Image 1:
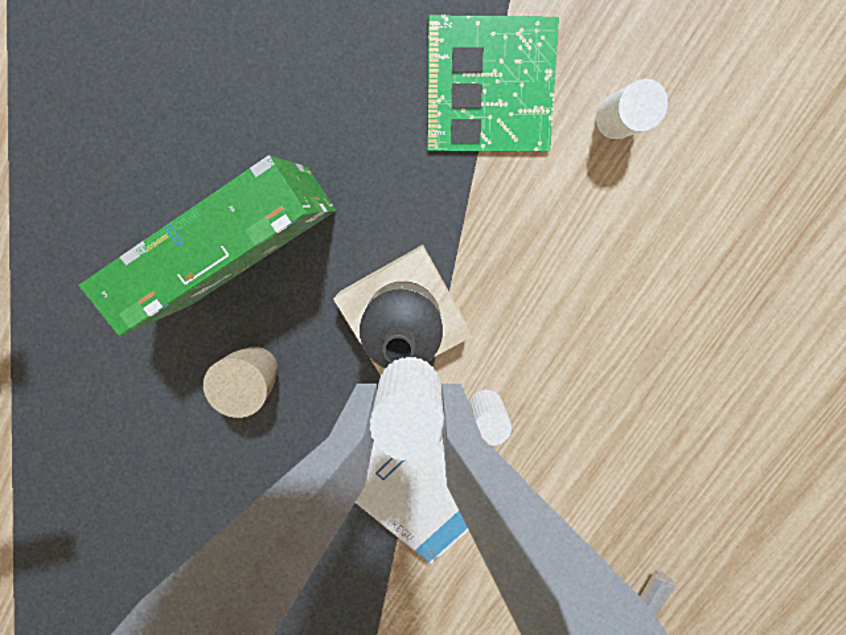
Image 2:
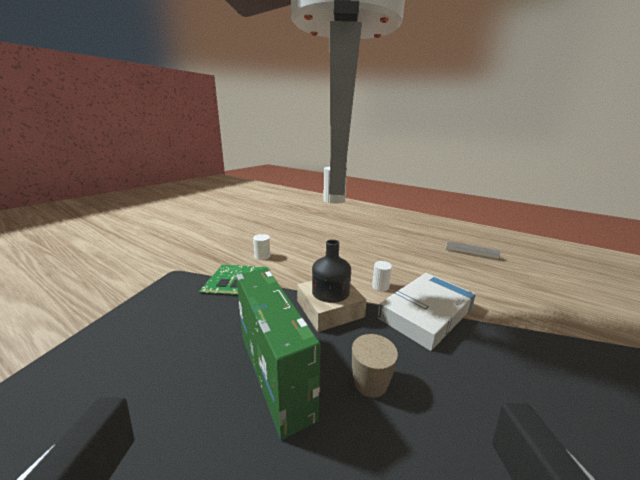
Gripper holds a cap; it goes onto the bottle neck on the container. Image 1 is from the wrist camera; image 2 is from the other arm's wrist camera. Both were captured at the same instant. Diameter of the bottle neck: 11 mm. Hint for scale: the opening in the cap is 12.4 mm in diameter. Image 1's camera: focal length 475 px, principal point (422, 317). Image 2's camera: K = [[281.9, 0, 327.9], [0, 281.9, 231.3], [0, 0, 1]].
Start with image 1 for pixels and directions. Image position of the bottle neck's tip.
(398, 350)
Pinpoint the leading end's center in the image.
(409, 386)
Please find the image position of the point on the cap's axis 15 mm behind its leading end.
(408, 408)
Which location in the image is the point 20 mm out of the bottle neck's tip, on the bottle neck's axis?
(394, 370)
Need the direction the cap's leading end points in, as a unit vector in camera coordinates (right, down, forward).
[-0.01, -0.22, 0.98]
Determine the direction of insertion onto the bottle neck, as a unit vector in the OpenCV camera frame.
[0.00, -0.24, 0.97]
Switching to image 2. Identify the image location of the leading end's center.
(334, 200)
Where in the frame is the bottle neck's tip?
(332, 241)
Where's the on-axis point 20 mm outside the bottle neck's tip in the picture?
(333, 218)
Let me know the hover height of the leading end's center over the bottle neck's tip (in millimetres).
33.1
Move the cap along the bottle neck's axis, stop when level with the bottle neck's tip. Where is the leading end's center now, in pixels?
(333, 239)
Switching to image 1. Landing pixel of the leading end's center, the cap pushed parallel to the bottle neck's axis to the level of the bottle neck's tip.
(412, 350)
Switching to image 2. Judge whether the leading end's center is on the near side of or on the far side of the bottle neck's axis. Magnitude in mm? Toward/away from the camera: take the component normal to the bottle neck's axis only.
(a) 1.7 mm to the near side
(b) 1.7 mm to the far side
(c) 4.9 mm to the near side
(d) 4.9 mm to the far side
d
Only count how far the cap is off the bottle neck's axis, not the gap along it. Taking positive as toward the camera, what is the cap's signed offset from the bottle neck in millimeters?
-4.9 mm
